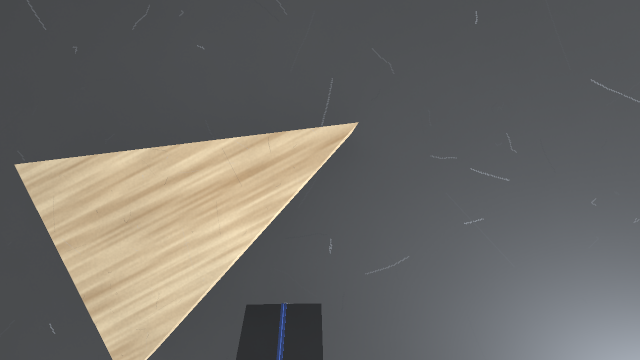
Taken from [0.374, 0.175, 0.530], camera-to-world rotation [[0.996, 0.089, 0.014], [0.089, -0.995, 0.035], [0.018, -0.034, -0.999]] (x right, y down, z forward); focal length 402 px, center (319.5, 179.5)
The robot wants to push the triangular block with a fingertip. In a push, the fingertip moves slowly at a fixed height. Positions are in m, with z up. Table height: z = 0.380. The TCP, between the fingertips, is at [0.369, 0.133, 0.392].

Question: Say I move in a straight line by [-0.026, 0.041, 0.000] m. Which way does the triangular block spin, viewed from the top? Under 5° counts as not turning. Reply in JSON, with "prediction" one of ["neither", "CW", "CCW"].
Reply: {"prediction": "CCW"}
